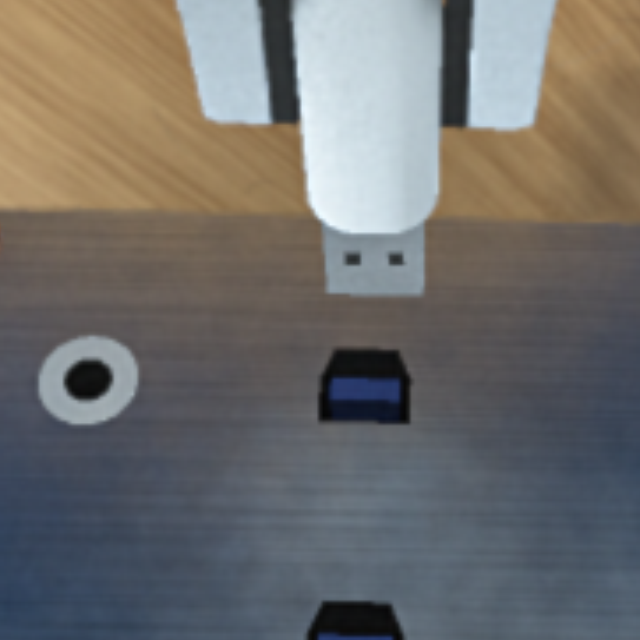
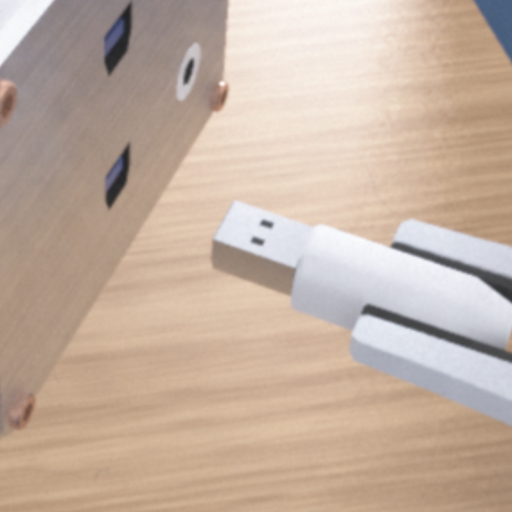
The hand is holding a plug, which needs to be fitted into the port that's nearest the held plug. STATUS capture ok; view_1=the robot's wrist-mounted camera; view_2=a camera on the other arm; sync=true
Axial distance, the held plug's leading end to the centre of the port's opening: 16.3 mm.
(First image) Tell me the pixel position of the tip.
x=377, y=260
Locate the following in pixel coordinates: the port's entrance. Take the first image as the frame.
x=365, y=385
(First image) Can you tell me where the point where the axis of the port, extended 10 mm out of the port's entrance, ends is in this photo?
x=362, y=332
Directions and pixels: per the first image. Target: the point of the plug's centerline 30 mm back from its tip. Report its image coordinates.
x=368, y=18
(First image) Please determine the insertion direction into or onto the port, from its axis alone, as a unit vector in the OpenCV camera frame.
[-0.01, 0.49, 0.87]
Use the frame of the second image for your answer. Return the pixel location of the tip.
x=220, y=237
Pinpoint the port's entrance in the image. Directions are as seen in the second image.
x=117, y=178
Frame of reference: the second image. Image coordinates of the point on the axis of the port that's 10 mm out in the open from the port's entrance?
x=183, y=199
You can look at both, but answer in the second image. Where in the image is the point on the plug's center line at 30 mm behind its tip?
x=435, y=312
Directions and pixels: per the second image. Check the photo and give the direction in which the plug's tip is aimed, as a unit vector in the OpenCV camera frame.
[-0.89, -0.30, 0.35]
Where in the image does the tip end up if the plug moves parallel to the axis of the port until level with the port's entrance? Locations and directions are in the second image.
x=114, y=201
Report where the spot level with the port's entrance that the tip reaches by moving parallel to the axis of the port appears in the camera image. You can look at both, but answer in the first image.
x=379, y=352
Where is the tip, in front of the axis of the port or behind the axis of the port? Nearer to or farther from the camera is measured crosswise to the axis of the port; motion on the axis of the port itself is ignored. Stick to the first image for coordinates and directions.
Behind
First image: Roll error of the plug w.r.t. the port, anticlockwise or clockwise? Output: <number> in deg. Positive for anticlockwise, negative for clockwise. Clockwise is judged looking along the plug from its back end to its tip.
0
